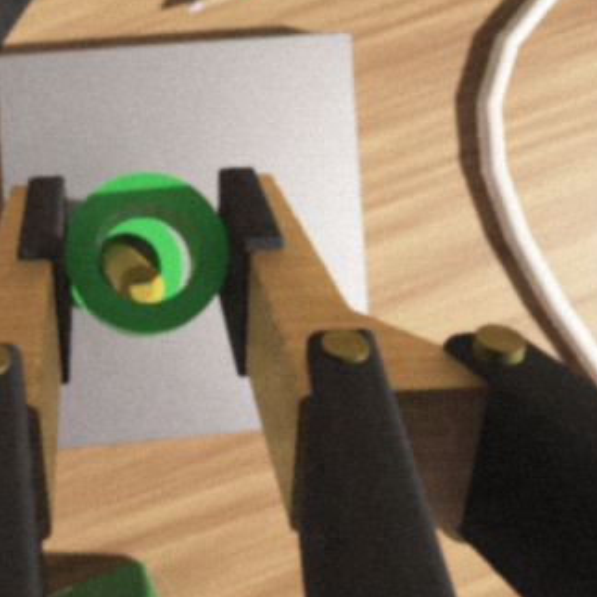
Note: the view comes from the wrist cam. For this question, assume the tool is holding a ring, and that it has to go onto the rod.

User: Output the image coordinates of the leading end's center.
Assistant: (143, 263)

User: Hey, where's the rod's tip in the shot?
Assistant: (142, 289)

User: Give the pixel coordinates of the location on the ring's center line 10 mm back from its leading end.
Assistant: (145, 254)

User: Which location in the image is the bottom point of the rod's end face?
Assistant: (142, 300)

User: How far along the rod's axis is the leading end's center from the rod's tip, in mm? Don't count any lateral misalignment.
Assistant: Hard to tell from nearly end-on: roughly 0 to 12 mm. A side view would help.

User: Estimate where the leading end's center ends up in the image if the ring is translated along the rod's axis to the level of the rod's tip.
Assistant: (138, 258)

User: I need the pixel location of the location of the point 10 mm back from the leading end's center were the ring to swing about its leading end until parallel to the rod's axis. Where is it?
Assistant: (152, 272)

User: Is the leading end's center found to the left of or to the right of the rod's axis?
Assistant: left

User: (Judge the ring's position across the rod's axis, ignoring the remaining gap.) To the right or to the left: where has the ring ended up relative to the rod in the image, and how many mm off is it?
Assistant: To the left, 0.7 mm

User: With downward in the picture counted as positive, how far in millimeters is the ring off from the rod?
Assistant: -5.2 mm

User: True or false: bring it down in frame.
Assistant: True

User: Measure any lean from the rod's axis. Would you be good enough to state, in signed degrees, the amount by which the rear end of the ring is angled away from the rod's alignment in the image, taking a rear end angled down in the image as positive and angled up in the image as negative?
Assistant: -15°

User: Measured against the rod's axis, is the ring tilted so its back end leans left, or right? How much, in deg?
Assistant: 6° left

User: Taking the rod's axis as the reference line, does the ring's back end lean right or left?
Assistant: left
